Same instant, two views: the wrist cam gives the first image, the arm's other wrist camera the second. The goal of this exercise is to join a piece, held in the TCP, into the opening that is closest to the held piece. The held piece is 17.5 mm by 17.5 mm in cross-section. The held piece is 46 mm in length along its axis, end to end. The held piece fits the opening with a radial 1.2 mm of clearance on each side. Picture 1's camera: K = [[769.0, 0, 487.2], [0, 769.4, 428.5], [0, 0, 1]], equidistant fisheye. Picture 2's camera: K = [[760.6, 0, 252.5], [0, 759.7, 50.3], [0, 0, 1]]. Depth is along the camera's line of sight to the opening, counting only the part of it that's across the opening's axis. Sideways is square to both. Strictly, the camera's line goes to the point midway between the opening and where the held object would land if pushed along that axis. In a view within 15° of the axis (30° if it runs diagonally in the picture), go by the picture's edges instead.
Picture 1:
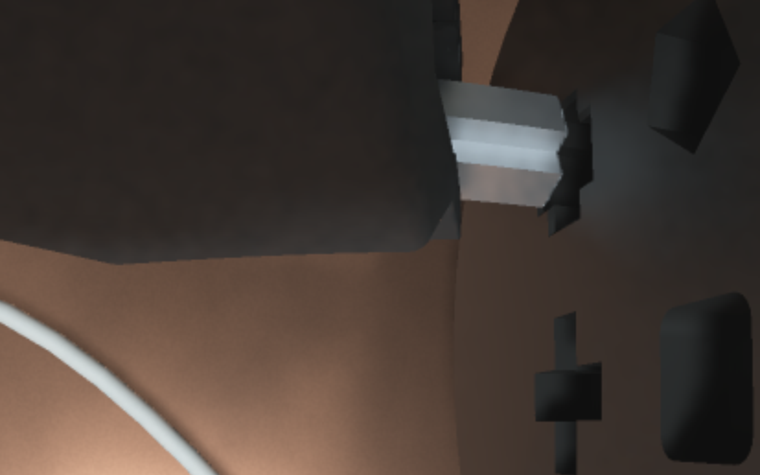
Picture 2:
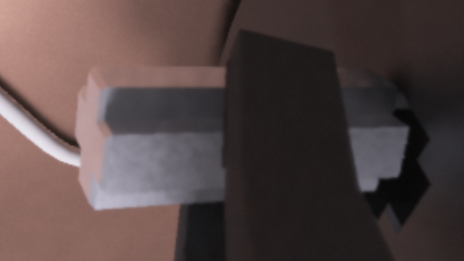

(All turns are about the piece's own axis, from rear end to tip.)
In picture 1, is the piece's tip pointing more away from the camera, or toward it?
away
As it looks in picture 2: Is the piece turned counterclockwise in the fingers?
yes
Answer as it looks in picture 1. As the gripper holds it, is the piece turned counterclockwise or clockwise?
counterclockwise
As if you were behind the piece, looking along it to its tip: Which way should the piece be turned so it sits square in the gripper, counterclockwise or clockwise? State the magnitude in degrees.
clockwise, 24 deg
